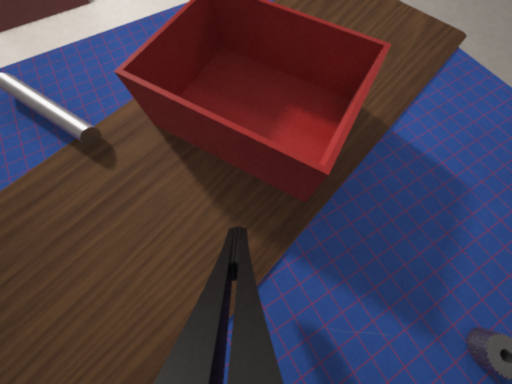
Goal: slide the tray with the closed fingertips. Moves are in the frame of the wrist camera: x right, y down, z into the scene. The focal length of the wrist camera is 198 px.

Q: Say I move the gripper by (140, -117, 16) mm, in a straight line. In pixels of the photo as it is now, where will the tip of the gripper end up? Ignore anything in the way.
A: (438, 63)

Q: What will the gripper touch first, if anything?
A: The tray

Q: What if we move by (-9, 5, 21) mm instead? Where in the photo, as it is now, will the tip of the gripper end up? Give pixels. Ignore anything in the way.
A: (228, 235)

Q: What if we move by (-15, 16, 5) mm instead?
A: (216, 257)

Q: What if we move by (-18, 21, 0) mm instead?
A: (209, 269)

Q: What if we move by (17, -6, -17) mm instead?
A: (267, 230)

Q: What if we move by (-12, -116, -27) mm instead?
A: (208, 8)
